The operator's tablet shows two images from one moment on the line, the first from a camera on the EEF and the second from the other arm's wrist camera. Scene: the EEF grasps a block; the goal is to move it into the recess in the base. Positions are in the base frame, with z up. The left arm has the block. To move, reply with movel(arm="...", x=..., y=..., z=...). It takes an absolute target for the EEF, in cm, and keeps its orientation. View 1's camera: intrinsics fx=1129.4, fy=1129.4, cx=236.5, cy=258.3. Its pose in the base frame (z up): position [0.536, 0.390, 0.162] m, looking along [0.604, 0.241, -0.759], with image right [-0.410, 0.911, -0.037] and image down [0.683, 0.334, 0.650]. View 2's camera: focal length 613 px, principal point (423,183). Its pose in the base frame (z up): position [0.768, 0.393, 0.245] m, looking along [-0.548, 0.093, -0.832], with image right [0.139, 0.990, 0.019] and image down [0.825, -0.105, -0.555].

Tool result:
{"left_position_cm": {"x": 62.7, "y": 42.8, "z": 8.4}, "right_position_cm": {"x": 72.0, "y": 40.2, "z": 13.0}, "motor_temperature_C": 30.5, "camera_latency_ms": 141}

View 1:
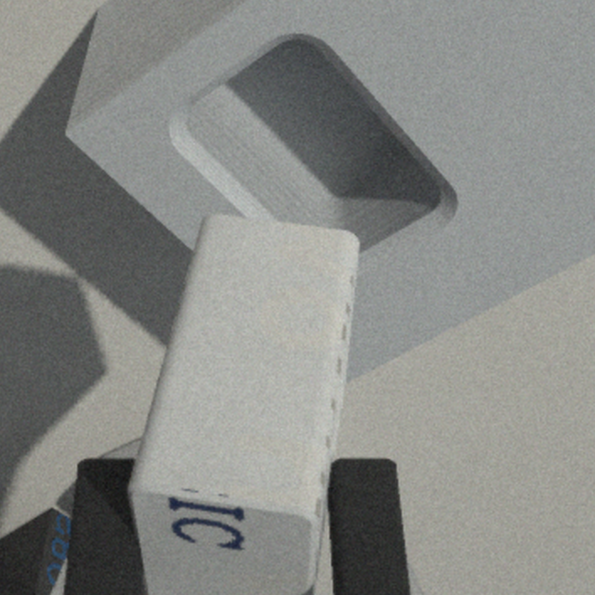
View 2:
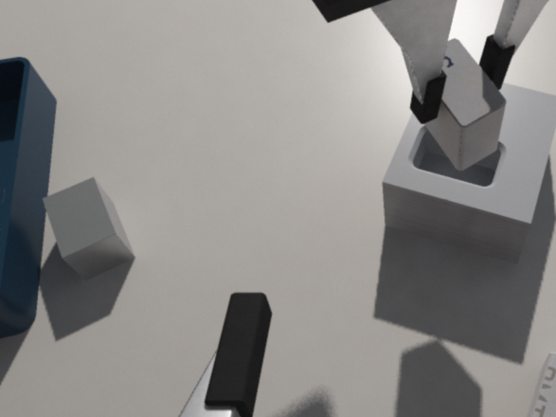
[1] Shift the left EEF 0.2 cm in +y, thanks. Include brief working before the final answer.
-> Now at {"x": 62.7, "y": 42.8, "z": 8.4}
Move by {"x": 0.0, "y": 0.2, "z": 0.0}
x: 62.7 + 0.0 = 62.7
y: 42.8 + 0.2 = 43.0
z: 8.4 + 0.0 = 8.4
Final answer: movel(arm="left", x=62.7, y=43.0, z=8.4)
